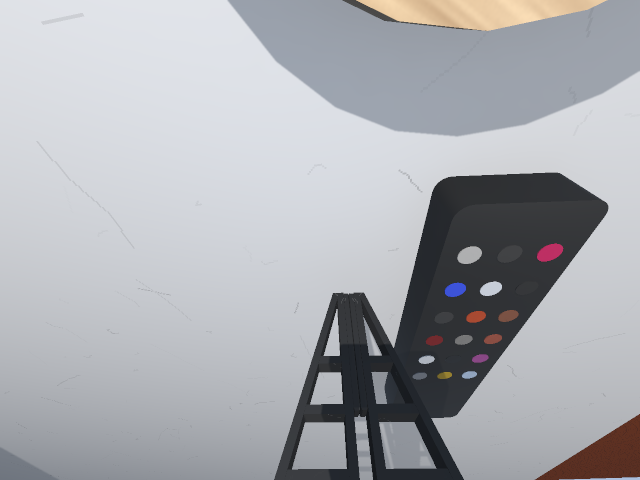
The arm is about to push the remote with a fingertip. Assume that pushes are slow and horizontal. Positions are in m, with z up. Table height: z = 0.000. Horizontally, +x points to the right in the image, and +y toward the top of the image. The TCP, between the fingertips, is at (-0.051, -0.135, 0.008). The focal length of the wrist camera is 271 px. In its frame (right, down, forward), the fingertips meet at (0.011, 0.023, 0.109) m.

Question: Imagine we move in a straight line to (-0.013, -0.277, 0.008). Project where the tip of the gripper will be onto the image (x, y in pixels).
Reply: (386, 422)

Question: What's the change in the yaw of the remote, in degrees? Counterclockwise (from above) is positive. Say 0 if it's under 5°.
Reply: 0
